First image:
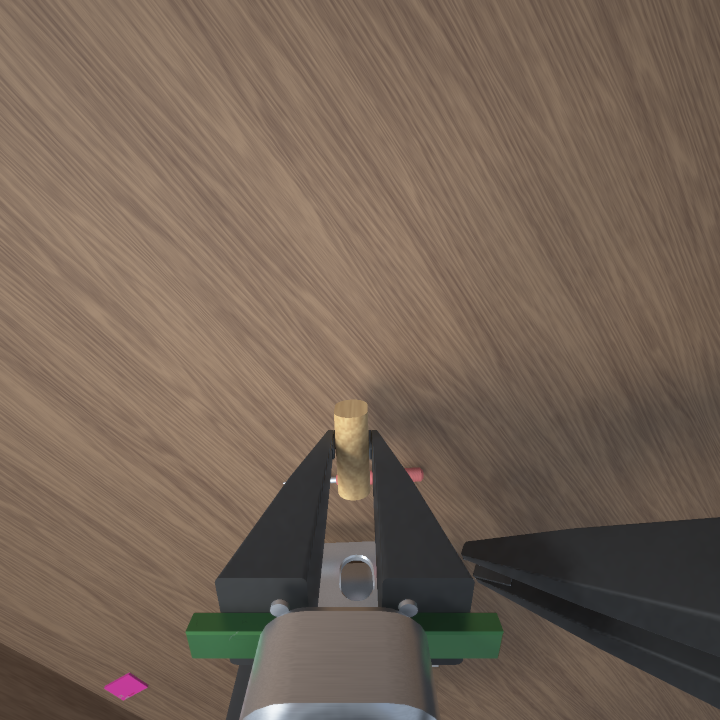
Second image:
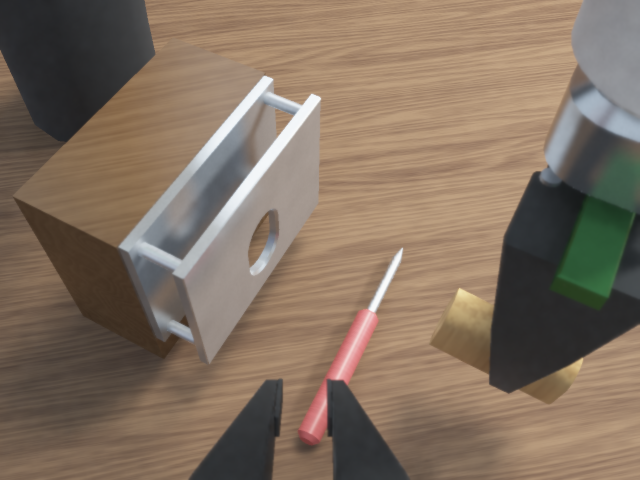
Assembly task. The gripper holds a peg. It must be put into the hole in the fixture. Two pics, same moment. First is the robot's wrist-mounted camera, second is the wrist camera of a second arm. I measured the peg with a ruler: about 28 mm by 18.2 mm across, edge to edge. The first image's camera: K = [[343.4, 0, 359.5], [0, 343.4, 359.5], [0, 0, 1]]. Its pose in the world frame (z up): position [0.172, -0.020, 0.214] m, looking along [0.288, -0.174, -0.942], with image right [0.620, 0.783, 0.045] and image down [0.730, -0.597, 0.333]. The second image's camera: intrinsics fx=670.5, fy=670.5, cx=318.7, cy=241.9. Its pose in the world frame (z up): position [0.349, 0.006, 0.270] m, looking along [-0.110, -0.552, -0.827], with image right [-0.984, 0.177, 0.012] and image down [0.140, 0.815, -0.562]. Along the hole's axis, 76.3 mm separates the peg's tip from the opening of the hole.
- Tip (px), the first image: (354, 485)
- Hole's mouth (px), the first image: (356, 576)
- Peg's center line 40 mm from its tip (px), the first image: (351, 420)
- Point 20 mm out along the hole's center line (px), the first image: (356, 553)
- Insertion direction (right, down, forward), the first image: [0.00, 0.94, 0.33]
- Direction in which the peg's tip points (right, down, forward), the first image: [0.04, 0.97, 0.22]
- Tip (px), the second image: (443, 316)
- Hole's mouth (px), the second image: (264, 242)
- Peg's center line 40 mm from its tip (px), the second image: (545, 367)
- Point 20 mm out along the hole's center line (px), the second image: (308, 262)
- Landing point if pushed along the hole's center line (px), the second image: (265, 235)
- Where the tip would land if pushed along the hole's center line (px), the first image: (355, 581)
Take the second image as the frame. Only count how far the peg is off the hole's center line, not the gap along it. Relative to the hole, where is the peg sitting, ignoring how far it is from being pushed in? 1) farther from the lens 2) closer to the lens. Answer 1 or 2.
2
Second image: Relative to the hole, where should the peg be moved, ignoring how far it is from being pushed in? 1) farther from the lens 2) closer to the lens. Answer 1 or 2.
1
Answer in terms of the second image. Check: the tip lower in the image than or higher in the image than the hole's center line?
Higher
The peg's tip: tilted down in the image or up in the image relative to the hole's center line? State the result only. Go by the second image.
Up
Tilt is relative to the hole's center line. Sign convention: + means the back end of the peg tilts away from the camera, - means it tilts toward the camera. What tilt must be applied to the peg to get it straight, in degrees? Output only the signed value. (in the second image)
-7
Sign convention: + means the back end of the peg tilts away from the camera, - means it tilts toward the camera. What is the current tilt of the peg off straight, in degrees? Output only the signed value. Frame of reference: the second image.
+7
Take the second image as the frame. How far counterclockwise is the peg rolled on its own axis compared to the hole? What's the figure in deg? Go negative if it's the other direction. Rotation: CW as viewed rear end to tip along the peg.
-3
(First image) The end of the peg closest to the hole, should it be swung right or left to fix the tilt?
It should be swung left.
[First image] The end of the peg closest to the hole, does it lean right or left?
It leans right.
